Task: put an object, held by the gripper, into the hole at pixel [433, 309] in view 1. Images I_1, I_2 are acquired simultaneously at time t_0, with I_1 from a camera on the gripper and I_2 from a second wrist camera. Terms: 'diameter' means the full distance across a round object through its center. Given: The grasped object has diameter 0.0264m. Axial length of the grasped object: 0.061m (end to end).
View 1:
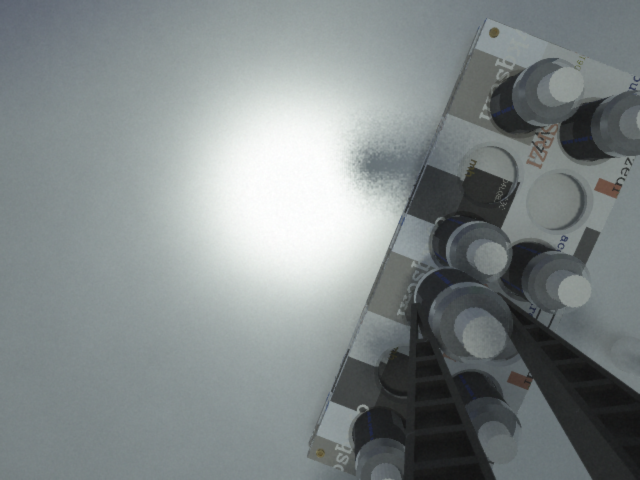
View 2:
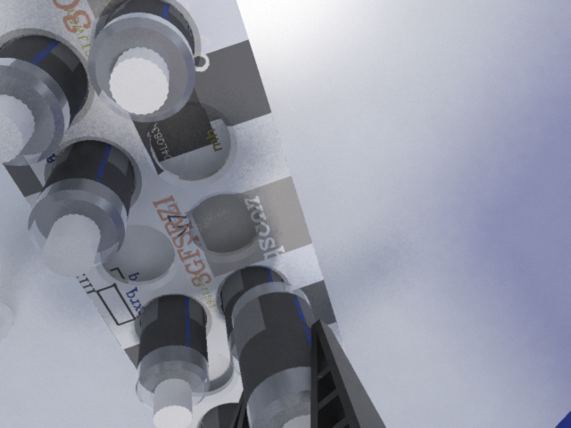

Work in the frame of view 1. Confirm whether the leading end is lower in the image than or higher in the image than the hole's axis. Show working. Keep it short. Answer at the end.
Leading end at [444, 296], hole at [433, 309]
Gap along the axis ≈ 38.0 mm
Pushed straight in, it lands at [429, 279]
Its miss has a component of 30.3 px up in the image
Scale that way ≈ 1.97 px/mm
Offset = 30.3 / 1.97 = 15.4 mm
Answer: higher

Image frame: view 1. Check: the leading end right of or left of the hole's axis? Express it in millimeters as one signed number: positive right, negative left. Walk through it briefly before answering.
Leading end at [444, 296], hole at [433, 309]
Gap along the axis ≈ 38.0 mm
Pushed straight in, it lands at [429, 279]
Its miss has a component of 4.8 px left
Scale that way ≈ 2.03 px/mm
Offset = 4.8 / 2.03 = 2.4 mm
Answer: -2.4

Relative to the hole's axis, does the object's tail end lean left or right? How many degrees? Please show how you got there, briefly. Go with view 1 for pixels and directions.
Leading end at [444, 296]
50 mm back along its center line: [475, 328]
If it were straight, that would be at [476, 331]
The difference has a component of 1.2 px left
At about 3.12 px/mm, that's 1.2 / 3.12 = 0.4 mm
Its tail end leans asin(0.4 / 50) = 0° that way
Answer: 0 degrees
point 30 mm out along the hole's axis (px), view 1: [445, 326]
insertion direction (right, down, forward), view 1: [0.04, -0.11, 0.99]
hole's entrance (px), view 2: [225, 228]
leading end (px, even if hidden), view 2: [270, 309]
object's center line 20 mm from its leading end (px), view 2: [281, 352]
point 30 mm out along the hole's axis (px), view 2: [232, 273]
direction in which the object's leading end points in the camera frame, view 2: [-0.20, -0.50, 0.84]
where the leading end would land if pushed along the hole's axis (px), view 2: [255, 249]

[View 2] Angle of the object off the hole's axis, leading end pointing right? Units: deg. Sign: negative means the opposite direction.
-1
